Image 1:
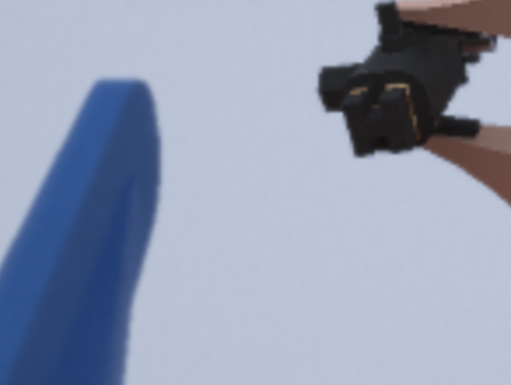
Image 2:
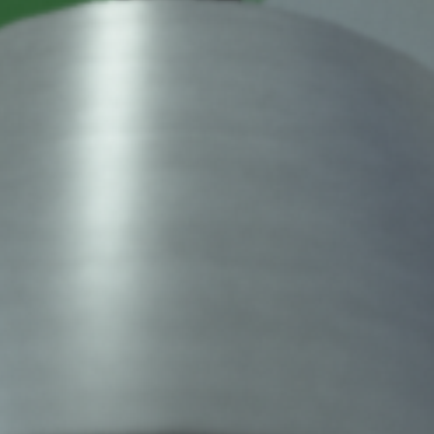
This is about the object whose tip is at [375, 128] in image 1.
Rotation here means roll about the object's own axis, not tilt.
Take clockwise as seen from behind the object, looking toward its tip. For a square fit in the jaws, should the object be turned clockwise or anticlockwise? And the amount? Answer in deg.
Anticlockwise, 13°

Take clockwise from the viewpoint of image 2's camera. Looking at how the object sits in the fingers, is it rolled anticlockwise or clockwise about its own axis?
Clockwise

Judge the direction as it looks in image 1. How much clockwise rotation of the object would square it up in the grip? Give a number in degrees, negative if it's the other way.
13
